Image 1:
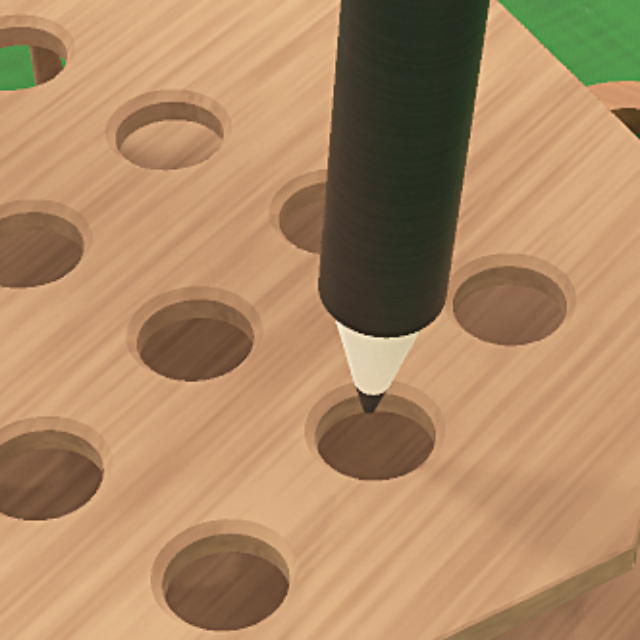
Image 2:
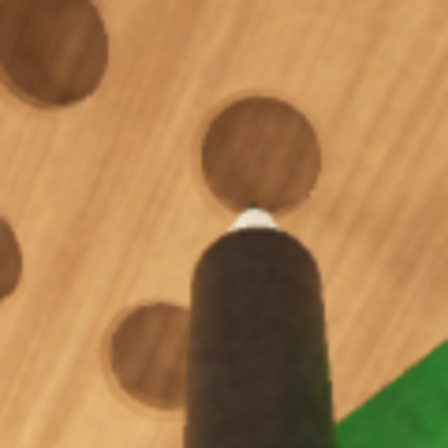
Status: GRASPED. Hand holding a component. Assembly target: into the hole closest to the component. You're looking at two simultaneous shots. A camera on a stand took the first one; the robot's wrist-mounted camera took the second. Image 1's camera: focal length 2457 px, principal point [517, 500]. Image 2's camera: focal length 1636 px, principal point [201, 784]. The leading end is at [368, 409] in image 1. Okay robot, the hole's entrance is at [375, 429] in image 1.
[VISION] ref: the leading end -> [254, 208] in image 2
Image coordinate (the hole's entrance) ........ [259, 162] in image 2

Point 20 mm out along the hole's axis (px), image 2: [243, 206]
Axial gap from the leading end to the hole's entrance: 8.0 mm
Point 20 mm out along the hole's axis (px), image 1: [371, 324]

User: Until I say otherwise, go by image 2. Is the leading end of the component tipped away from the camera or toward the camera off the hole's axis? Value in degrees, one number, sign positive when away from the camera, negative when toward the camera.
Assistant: -2.8
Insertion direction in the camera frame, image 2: [0.13, -0.58, 0.80]
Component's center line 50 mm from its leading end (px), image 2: [258, 387]

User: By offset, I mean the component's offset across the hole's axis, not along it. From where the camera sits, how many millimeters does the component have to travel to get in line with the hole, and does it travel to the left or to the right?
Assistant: 1.4 mm, to the left
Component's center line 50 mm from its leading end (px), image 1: [398, 150]
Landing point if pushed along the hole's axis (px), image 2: [260, 191]

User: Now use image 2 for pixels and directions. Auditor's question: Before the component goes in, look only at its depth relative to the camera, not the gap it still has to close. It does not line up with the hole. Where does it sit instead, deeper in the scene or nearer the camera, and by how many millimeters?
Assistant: Deeper in the scene, 3.6 mm
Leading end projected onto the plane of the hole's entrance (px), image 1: [370, 449]

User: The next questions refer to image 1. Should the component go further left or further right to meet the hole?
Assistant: right
